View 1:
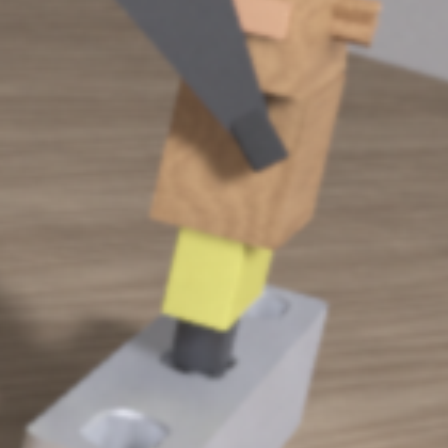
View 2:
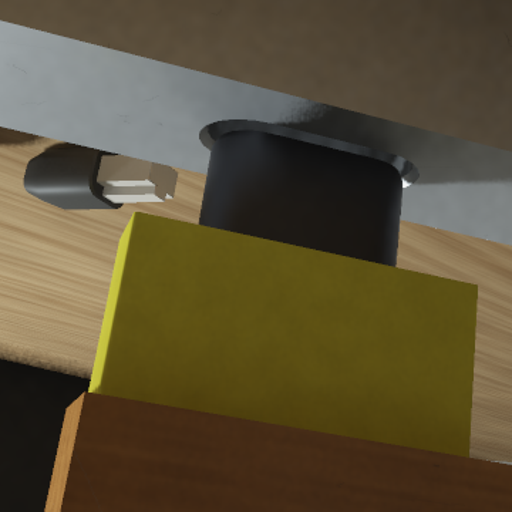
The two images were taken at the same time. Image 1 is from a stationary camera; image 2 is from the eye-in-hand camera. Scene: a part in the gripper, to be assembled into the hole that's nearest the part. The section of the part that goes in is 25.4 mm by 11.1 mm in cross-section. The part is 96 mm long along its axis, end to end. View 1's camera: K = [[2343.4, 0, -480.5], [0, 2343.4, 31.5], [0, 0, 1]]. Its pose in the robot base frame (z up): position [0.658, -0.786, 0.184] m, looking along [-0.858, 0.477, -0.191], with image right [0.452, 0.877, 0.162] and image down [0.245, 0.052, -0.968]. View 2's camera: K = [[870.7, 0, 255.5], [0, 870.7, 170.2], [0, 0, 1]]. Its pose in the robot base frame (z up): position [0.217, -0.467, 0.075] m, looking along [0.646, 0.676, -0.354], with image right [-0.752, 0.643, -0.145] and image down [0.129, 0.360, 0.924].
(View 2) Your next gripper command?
It's lined up and straight, so slide it straight in.
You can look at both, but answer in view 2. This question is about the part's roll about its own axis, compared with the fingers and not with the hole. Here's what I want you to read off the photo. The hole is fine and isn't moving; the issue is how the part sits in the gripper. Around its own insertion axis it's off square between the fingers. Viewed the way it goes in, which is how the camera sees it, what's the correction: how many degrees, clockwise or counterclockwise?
16 degrees counterclockwise
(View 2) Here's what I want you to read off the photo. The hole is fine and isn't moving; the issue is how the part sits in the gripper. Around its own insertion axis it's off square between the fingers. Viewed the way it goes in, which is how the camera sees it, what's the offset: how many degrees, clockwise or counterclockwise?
16 degrees clockwise
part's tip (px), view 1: (199, 359)
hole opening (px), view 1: (198, 360)
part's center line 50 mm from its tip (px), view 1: (247, 151)
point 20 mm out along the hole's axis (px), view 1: (217, 277)
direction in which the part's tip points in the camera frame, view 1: [-0.16, 0.97, 0.19]
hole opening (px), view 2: (309, 157)
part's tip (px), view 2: (308, 159)
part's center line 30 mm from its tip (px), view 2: (278, 397)
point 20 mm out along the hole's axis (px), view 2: (289, 310)
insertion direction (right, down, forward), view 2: [0.15, -0.92, 0.35]
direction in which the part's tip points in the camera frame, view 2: [0.14, -0.93, 0.35]
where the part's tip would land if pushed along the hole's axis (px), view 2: (309, 158)
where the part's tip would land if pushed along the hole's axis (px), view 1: (199, 360)
